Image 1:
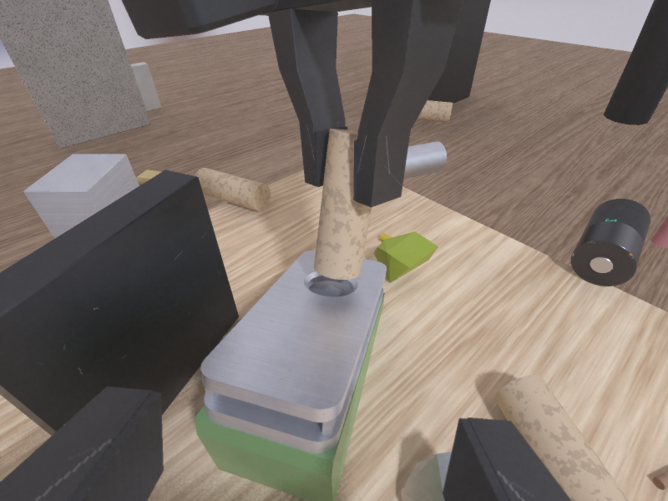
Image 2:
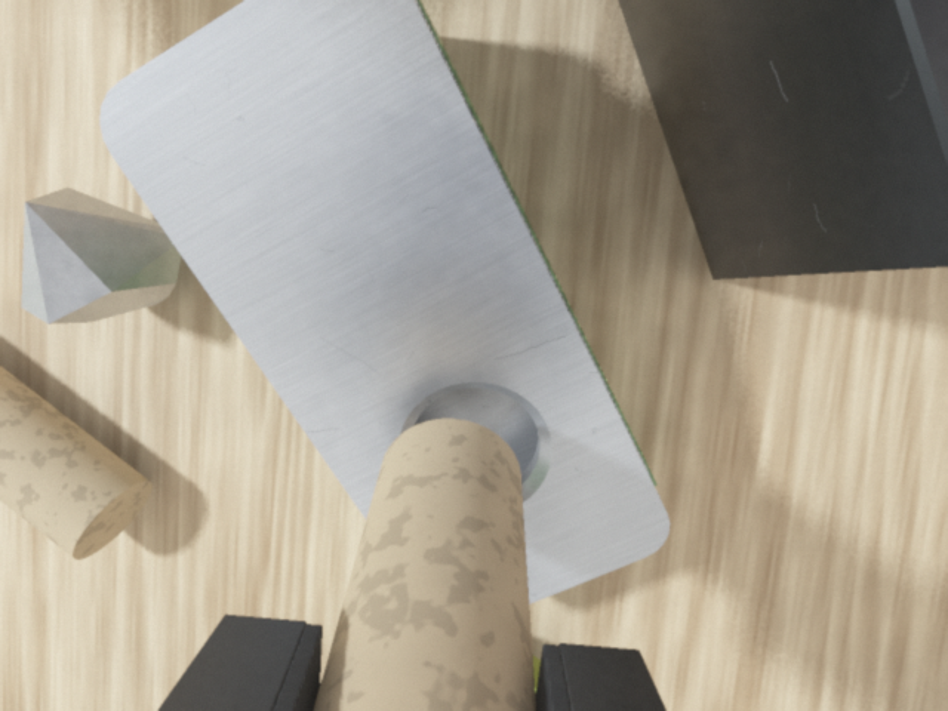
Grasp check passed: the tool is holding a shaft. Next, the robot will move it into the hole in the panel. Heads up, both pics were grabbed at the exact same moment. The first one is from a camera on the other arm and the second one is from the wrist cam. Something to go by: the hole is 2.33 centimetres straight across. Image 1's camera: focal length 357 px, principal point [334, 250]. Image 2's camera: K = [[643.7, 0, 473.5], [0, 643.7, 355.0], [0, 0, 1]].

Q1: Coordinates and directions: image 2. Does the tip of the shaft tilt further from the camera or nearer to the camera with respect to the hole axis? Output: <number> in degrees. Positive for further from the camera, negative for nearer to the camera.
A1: -3

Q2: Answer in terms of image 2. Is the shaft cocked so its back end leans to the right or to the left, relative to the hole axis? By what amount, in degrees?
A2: left, 1°

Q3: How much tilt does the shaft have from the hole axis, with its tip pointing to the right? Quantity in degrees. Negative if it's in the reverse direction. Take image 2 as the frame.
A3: 1
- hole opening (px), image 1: [330, 282]
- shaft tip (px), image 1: [337, 268]
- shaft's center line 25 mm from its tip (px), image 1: [344, 220]
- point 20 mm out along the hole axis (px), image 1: [333, 246]
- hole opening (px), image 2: [475, 452]
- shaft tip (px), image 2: [450, 479]
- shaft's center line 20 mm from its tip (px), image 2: [441, 567]
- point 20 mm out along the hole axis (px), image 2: [474, 521]
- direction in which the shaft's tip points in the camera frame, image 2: [0.03, -0.42, 0.91]
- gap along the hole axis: 9.5 mm
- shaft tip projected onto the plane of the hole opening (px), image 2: [452, 450]
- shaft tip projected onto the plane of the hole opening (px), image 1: [335, 285]

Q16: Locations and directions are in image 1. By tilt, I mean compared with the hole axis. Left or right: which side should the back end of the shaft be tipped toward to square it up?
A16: Left

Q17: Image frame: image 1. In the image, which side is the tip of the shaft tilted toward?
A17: Left

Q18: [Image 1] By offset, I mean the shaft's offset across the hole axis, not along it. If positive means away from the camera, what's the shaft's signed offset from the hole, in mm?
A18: -3.0 mm

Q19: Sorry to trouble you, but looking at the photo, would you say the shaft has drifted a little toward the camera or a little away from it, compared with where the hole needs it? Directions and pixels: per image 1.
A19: toward

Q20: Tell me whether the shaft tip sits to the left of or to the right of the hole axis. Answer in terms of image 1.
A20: right

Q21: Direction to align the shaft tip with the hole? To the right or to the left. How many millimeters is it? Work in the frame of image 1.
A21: left, 2.6 mm
